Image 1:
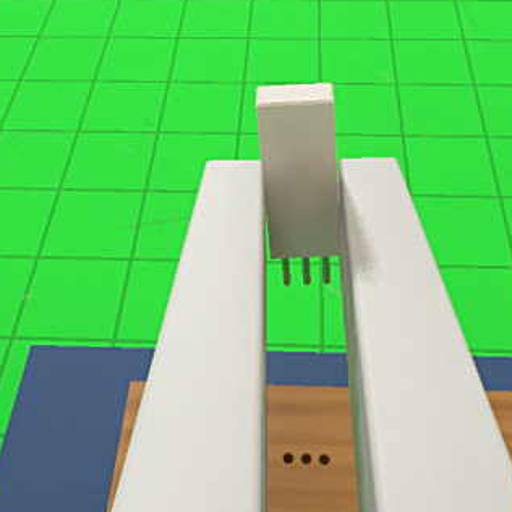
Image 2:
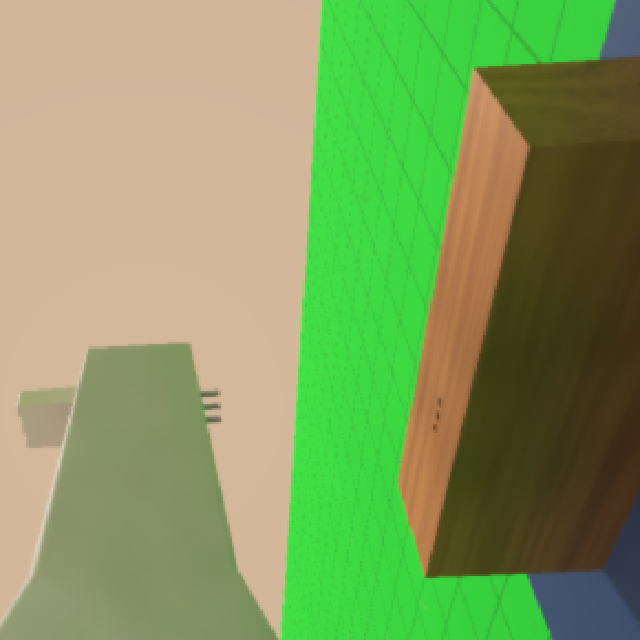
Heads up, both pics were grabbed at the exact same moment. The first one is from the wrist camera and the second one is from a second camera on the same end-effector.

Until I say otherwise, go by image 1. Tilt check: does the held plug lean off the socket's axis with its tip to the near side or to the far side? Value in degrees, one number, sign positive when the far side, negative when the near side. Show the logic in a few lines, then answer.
If it were straight, the held plug would be seen about 40° from end-on
It's seen about 41° from end-on
Its rear end leans 41 - 40 = 1° to the far side, so its tip points to the near side
=> -1

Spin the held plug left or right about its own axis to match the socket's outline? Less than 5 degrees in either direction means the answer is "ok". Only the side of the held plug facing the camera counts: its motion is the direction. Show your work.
Across its tip, its midline runs from (283, 283) to (330, 281)
Matched to the socket, that would run from (283, 282) to (330, 281)
So it's rolled about 2° right
=> ok

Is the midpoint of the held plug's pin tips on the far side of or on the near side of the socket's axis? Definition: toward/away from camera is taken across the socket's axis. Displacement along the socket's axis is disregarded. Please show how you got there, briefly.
Image 1: tip at (307, 282), socket at (306, 458)
Image 2: tip at (220, 406), socket at (437, 415)
Let g be the gap along the axis, d the offset away from image 1's camera, and s the offset to the right in image 1
s ≈ 0.2 mm
In image 1 it looks 20.0 mm out along the axis: 0.52 g + 0.85 d = 20.0
In image 2 it looks 30.9 mm out along the axis: 0.96 g + 0.2 d - 0.19 s = 30.9
Solving: g = 31.3 mm, d = 4.4 mm
=> Far side

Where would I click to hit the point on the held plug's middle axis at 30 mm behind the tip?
(294, 95)

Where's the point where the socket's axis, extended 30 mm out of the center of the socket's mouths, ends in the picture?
(305, 317)

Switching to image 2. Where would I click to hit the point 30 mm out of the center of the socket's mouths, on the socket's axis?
(230, 426)

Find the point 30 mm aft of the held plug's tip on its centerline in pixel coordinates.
(24, 420)

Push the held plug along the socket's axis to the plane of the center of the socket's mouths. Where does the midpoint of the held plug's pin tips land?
(430, 395)

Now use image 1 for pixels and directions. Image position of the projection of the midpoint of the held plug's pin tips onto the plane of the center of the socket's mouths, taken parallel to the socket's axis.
(307, 429)
